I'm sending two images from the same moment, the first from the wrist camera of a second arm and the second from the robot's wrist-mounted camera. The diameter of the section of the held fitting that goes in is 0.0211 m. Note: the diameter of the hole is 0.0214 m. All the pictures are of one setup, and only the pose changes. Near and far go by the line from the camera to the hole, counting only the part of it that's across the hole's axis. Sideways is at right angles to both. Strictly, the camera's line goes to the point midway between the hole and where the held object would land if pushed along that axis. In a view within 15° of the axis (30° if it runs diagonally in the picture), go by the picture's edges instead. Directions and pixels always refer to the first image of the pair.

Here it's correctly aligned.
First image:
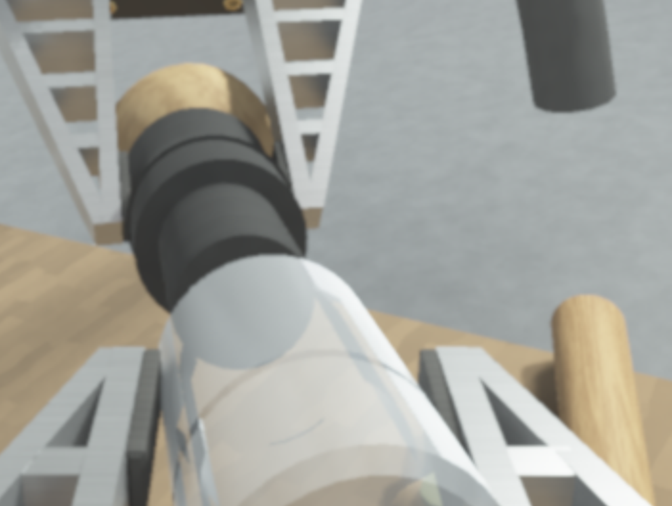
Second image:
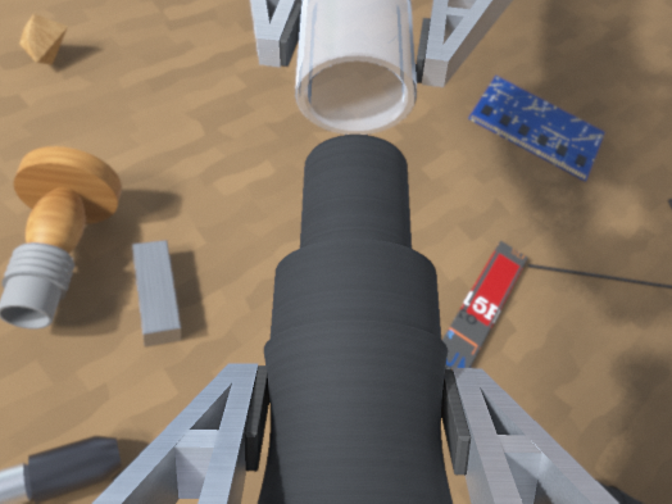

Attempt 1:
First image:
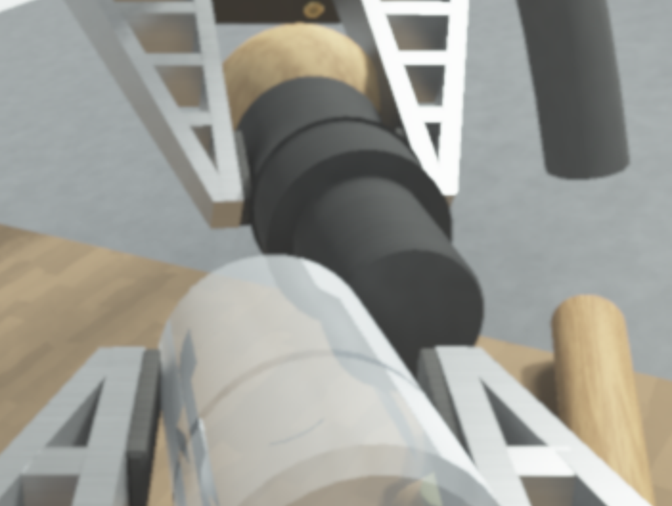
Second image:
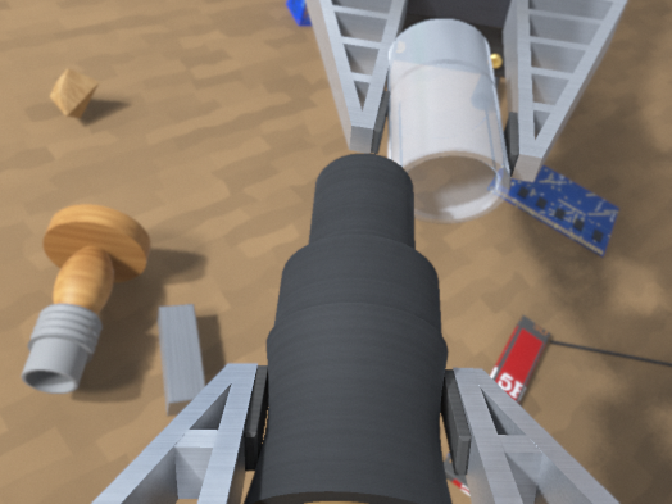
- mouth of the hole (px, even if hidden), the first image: (265, 359)
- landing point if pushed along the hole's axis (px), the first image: (414, 329)

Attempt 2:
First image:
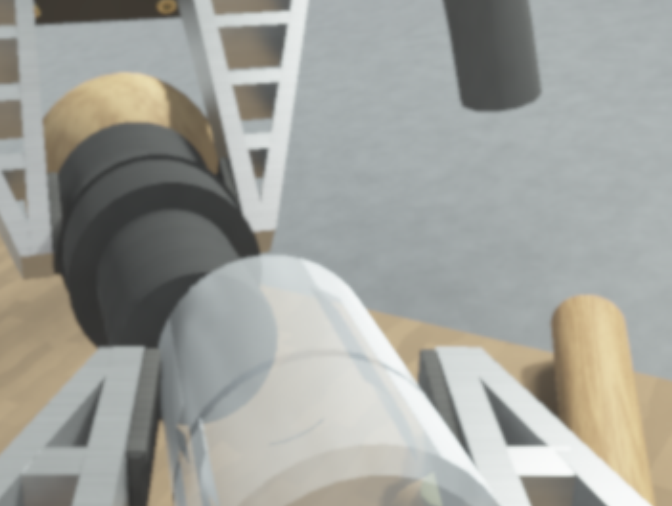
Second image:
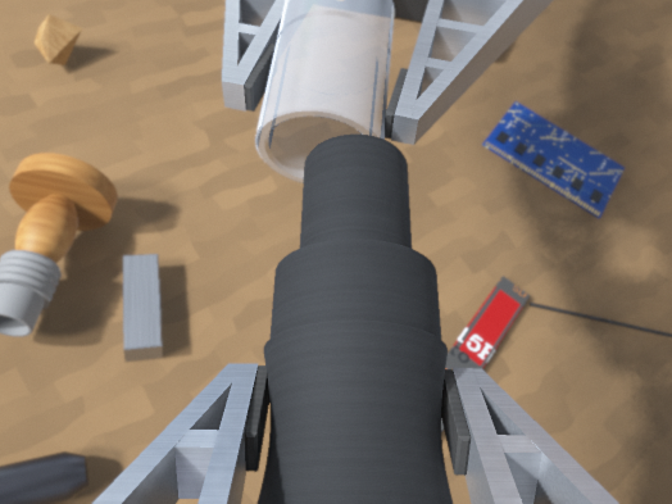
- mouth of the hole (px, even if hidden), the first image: (265, 359)
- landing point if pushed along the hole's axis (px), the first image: (200, 360)

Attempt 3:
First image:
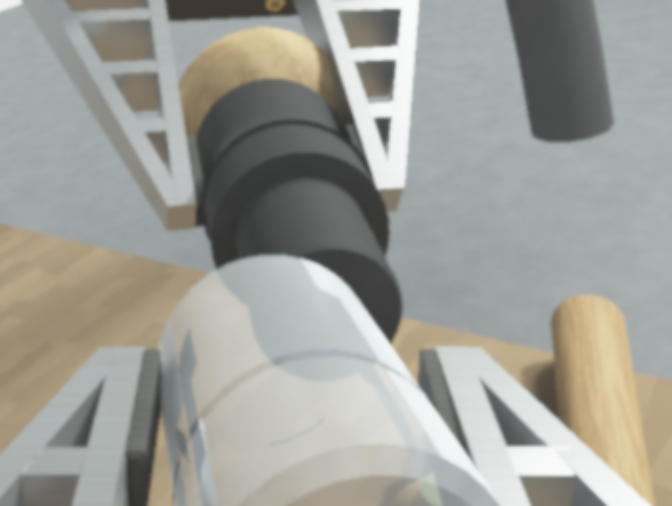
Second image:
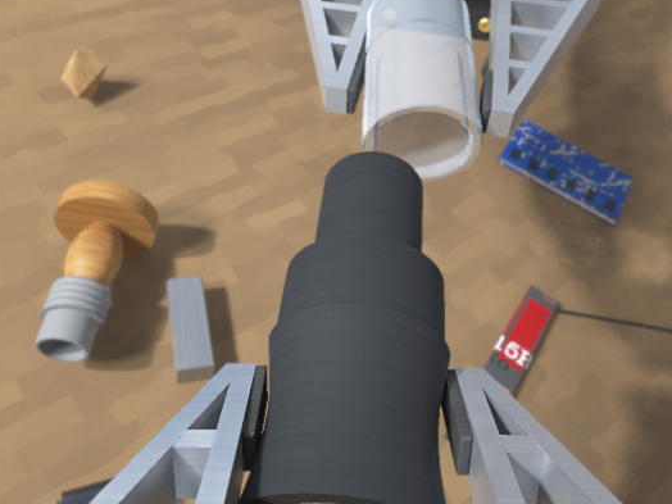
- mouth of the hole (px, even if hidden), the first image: (265, 359)
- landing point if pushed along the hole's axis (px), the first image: (350, 352)

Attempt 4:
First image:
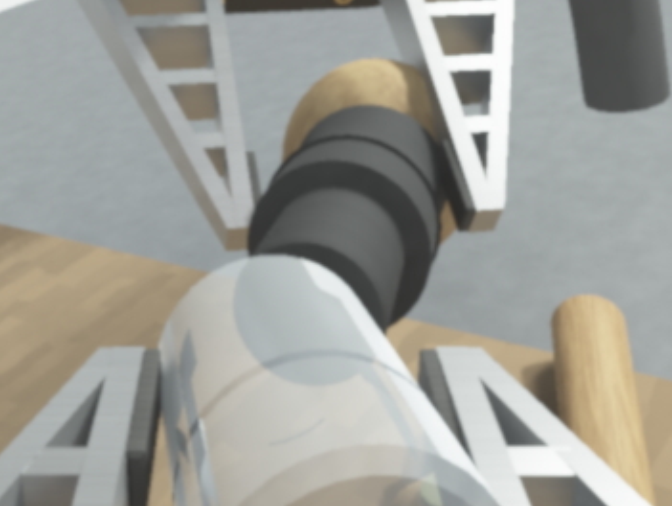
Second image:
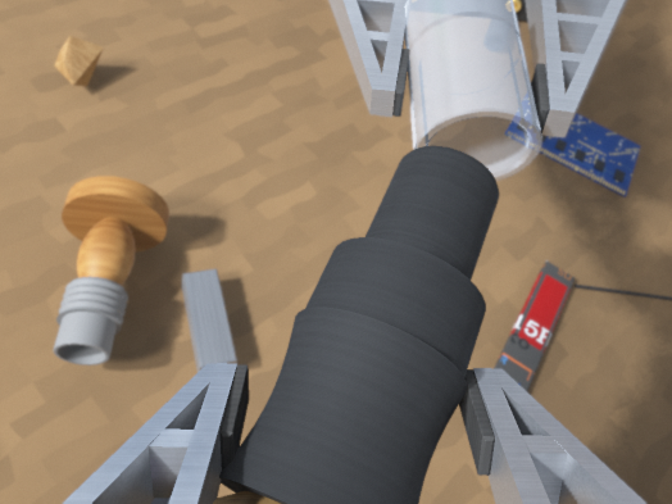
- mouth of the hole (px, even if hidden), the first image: (265, 359)
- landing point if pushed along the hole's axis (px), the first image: (321, 342)
